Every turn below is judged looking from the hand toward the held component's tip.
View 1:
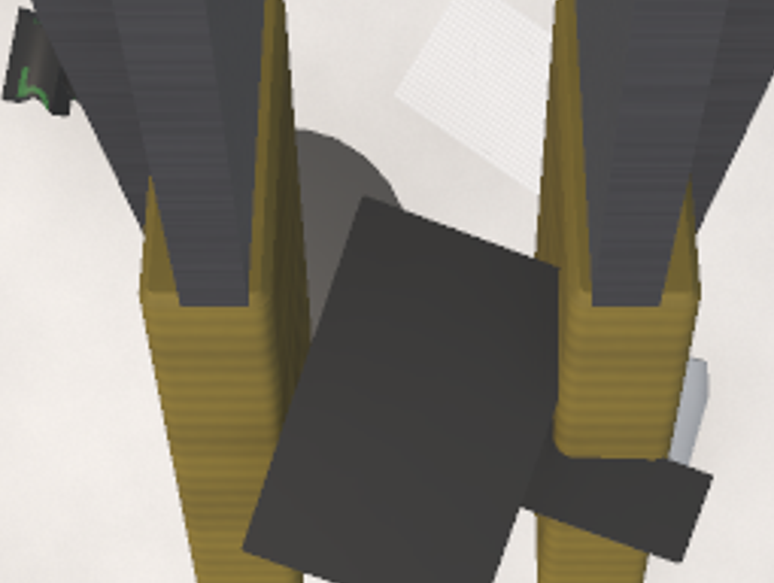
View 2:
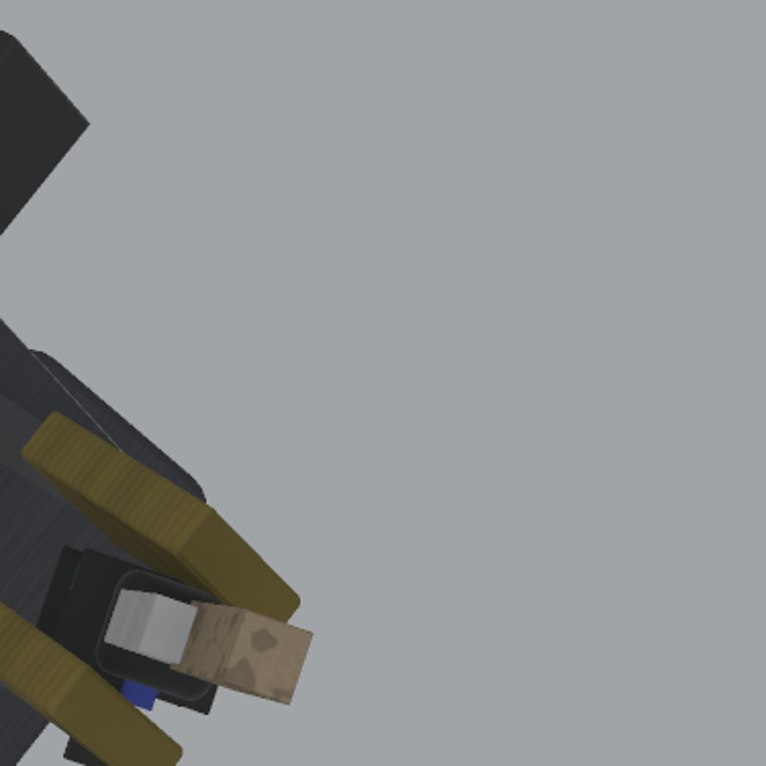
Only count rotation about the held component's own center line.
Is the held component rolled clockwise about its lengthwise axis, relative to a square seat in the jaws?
Yes

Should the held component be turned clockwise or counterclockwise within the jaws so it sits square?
Counterclockwise
